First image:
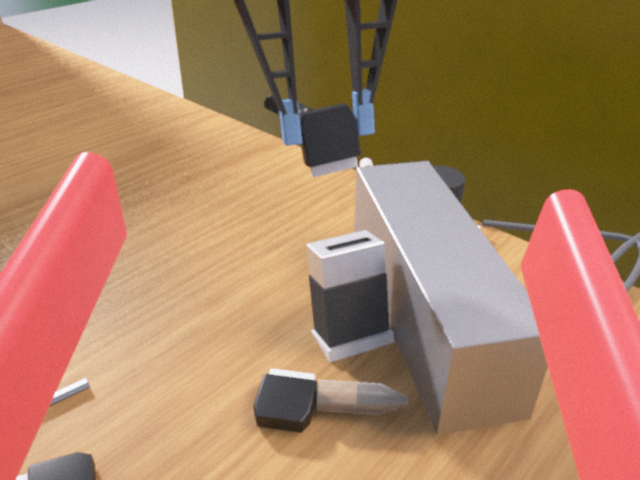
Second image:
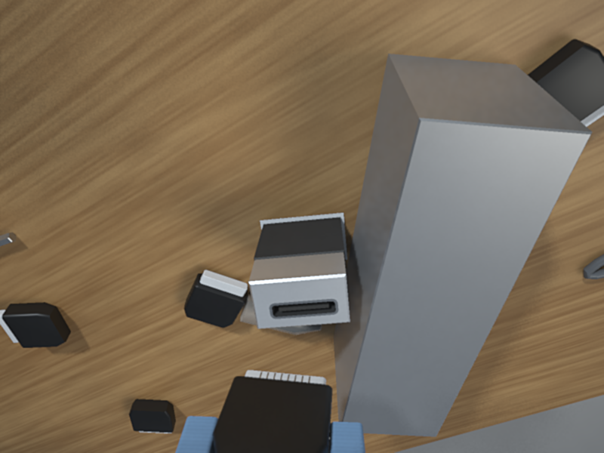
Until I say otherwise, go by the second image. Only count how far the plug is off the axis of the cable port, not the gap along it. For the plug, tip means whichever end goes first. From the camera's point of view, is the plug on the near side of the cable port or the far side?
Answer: The near side.

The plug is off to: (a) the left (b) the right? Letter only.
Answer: a

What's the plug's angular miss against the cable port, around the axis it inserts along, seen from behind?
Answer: 7.4 degrees clockwise

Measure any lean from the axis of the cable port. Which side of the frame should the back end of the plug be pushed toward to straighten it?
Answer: Right

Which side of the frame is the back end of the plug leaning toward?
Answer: Left

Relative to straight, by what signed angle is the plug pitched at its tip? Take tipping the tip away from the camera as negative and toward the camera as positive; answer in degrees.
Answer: -2.0°

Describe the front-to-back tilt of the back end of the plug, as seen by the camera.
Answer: Leaning toward the camera

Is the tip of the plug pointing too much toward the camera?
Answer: No
